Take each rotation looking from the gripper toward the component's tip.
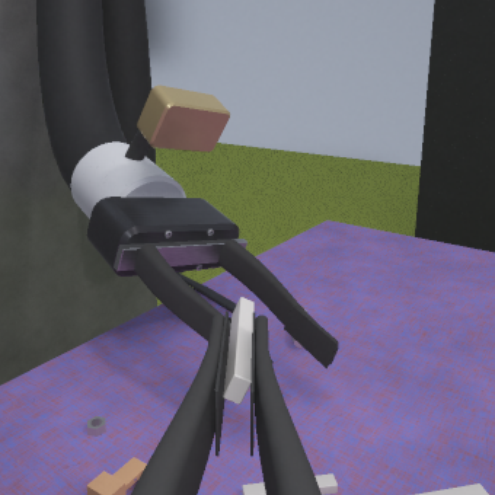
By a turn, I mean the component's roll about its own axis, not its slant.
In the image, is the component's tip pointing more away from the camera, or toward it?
away

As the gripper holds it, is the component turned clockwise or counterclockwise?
clockwise
